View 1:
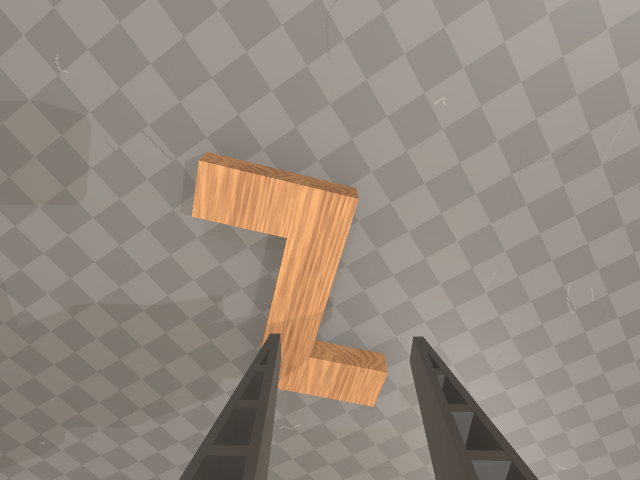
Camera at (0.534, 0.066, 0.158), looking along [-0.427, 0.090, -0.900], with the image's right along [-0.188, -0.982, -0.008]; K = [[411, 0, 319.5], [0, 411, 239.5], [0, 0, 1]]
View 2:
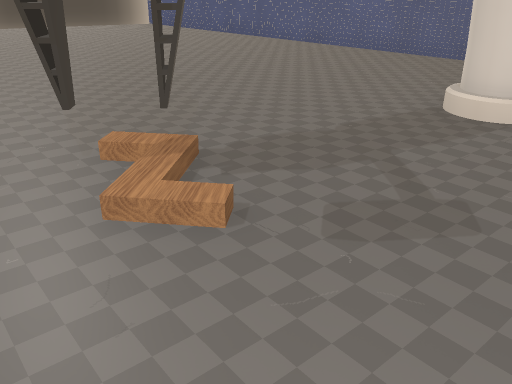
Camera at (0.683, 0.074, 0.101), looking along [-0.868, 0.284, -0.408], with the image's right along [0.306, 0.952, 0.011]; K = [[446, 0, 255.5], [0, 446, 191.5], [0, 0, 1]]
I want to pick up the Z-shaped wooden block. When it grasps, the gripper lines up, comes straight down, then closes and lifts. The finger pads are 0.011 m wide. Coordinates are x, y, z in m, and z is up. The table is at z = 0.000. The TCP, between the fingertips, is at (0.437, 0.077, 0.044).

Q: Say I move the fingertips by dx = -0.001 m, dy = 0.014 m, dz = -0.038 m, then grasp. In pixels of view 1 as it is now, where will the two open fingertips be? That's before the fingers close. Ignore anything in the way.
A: (258, 294) and (363, 296)

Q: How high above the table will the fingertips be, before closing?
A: 0.006 m

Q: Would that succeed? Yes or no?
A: Yes
